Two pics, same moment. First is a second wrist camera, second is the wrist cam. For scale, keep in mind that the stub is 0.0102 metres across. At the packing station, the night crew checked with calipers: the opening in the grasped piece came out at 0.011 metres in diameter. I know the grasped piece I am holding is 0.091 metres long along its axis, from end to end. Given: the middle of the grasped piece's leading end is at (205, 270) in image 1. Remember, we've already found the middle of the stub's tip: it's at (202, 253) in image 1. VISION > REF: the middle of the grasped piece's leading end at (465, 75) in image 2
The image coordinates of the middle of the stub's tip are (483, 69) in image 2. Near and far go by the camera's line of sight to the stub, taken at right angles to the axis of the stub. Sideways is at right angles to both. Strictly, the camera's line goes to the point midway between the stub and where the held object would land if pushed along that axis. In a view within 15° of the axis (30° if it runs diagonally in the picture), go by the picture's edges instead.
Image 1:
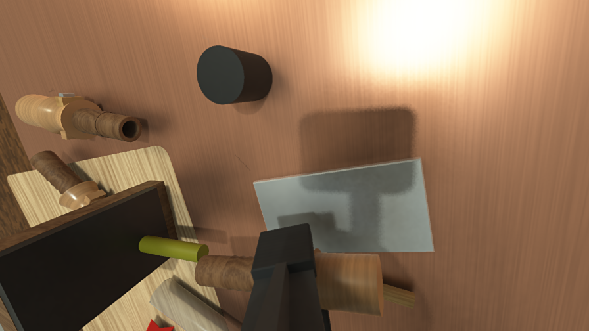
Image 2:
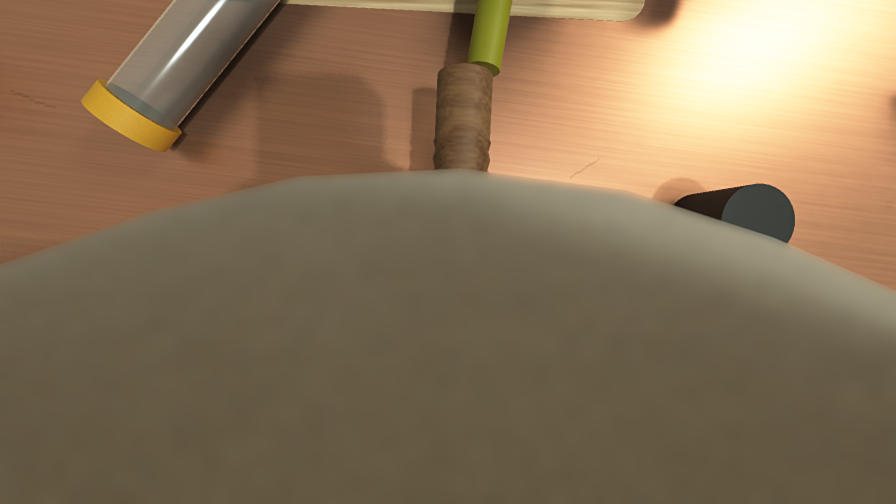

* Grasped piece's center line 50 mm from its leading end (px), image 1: (288, 276)
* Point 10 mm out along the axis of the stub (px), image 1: (217, 256)
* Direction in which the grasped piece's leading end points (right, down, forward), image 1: [-0.92, 0.10, 0.38]
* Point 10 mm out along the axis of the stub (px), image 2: (477, 103)
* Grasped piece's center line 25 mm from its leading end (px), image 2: (461, 164)
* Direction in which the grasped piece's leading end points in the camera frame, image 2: [0.04, -1.00, -0.03]
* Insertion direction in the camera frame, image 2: [0.17, -0.98, -0.04]
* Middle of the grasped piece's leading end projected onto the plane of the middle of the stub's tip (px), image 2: (468, 56)
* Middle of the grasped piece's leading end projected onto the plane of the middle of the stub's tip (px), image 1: (197, 268)
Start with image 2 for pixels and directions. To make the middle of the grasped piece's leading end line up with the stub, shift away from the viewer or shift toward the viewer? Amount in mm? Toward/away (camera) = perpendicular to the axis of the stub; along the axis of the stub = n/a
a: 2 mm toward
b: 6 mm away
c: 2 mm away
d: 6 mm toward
b
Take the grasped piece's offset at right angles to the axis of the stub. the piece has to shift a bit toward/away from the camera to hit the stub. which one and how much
away, 6 mm
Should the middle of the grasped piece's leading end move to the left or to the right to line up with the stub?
Right
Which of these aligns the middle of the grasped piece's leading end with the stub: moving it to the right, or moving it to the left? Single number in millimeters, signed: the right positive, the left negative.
5
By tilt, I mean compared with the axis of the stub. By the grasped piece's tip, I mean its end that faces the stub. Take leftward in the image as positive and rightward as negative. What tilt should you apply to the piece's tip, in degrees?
-7°
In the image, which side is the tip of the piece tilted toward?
Left
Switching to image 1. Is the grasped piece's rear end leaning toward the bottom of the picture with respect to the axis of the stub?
No
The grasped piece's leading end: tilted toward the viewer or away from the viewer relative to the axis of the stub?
Away
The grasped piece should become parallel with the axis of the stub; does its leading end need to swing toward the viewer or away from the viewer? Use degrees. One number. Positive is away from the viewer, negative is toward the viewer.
-5
